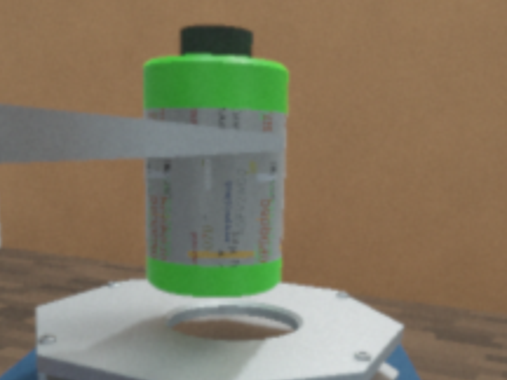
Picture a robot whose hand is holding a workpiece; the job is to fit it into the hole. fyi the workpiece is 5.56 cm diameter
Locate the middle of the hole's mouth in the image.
[233, 318]
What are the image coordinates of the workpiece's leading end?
[214, 283]
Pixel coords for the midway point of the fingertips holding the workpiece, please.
[221, 140]
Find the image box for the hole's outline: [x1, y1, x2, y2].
[167, 301, 298, 339]
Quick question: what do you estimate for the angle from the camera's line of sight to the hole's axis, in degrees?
73°
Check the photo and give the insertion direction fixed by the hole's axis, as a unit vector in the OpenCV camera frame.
[-0.03, 0.96, 0.27]
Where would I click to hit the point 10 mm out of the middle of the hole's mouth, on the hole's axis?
[234, 296]
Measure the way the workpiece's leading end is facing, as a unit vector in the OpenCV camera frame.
[-0.03, 0.97, 0.26]
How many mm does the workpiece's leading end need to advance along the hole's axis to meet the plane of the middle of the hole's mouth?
16.4 mm
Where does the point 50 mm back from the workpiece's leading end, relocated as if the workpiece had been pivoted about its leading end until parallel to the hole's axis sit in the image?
[216, 161]
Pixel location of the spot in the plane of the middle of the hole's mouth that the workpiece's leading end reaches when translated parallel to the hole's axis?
[213, 320]
